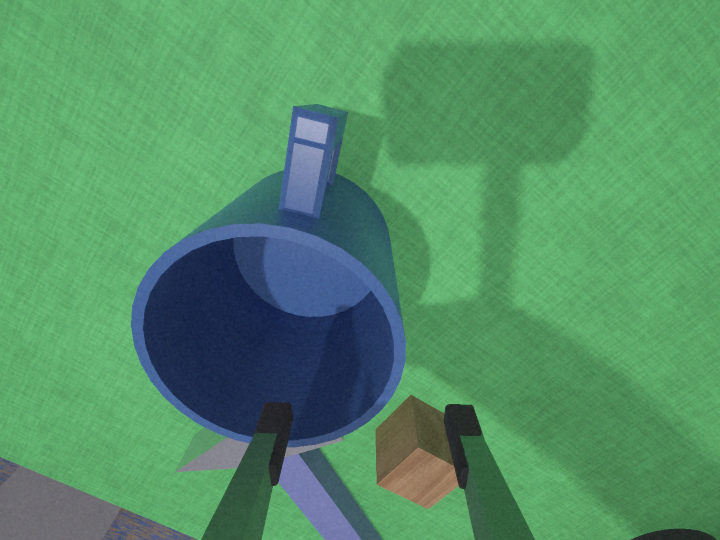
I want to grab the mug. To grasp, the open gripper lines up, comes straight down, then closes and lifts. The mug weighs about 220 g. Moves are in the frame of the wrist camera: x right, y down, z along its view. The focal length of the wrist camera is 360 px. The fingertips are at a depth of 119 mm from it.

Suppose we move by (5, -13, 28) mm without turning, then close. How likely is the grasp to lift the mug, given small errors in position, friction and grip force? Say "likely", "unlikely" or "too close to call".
likely

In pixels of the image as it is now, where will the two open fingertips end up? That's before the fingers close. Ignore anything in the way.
(317, 351) and (440, 352)

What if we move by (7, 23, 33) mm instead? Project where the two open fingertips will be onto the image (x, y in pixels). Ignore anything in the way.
(322, 434) and (441, 435)

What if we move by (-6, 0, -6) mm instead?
(271, 418) and (430, 420)

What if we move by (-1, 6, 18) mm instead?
(298, 407) and (429, 408)

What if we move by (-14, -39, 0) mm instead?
(249, 293) and (400, 293)

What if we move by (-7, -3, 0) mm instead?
(272, 403) and (423, 405)

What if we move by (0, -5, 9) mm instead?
(297, 386) and (438, 388)

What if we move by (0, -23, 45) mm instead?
(311, 322) and (420, 323)
